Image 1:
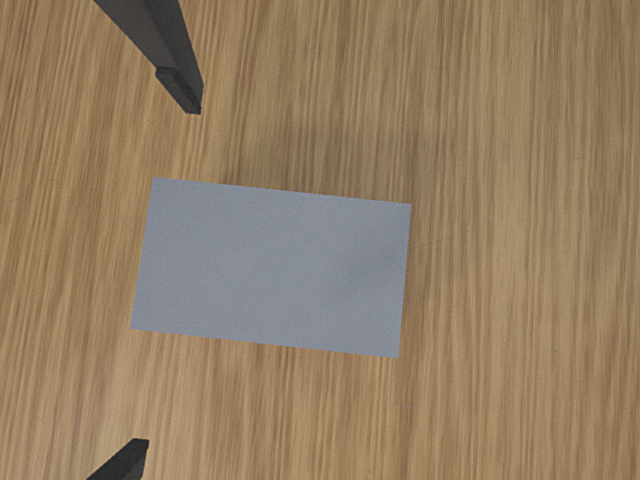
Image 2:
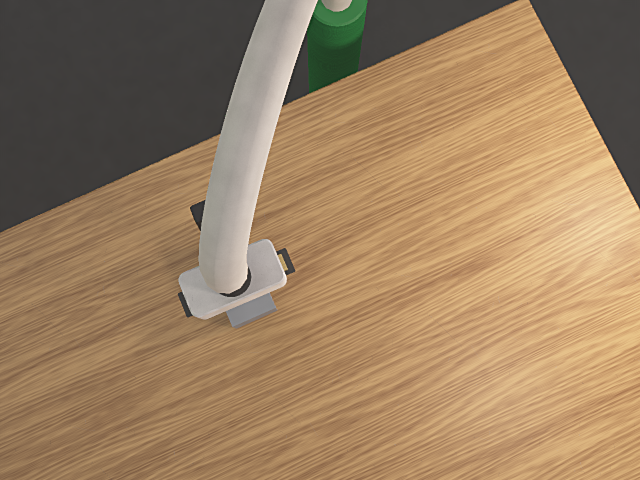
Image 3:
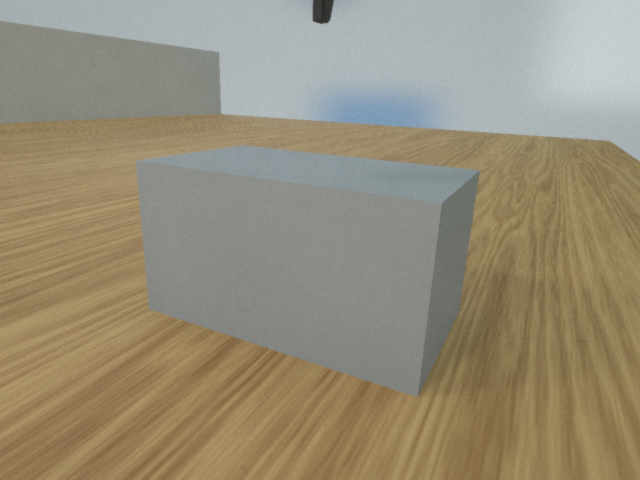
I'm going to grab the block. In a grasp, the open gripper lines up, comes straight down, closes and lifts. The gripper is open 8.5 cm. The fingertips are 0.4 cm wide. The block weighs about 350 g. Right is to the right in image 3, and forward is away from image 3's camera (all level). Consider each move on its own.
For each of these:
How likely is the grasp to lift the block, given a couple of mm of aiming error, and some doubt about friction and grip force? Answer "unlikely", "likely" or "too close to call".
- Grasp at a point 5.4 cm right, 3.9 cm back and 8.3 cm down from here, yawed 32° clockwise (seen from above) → unlikely
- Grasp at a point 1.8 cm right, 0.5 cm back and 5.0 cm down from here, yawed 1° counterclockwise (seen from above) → unlikely
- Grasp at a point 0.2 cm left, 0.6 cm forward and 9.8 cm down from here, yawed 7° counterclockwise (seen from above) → likely
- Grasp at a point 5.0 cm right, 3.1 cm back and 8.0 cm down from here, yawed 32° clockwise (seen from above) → unlikely
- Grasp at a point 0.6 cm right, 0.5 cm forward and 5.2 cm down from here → too close to call
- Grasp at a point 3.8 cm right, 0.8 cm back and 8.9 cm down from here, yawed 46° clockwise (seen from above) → unlikely
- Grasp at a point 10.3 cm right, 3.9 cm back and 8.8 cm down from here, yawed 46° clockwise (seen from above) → unlikely
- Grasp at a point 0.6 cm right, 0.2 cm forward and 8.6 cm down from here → likely
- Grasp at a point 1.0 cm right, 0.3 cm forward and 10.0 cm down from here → likely
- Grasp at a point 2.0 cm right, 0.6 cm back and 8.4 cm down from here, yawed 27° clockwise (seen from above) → likely
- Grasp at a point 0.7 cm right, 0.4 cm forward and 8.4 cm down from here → likely
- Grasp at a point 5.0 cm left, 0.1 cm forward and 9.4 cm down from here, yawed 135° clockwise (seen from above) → unlikely
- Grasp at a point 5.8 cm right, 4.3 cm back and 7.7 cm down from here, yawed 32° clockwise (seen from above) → unlikely
